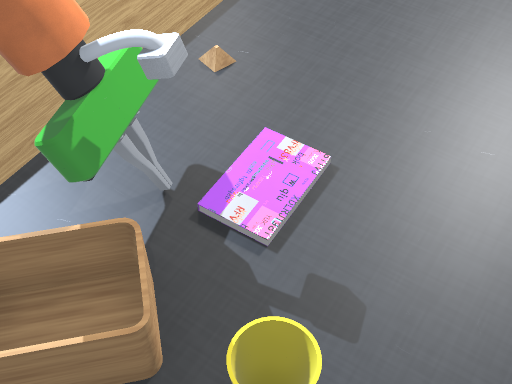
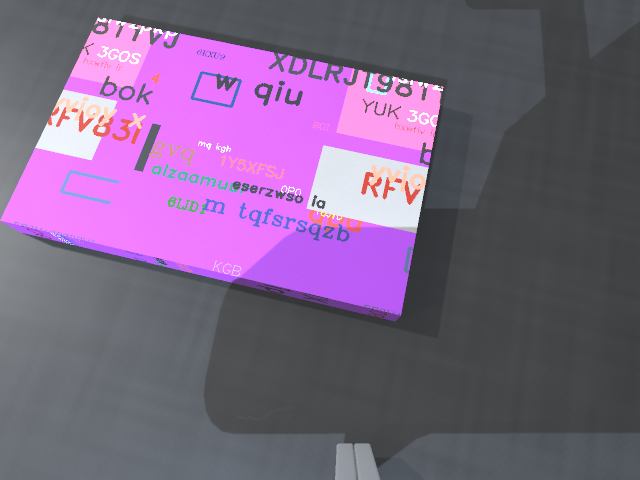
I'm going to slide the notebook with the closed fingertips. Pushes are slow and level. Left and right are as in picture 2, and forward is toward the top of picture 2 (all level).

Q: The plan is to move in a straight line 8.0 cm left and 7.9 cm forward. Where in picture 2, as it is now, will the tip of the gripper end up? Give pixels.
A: (104, 201)

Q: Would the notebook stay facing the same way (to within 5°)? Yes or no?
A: No
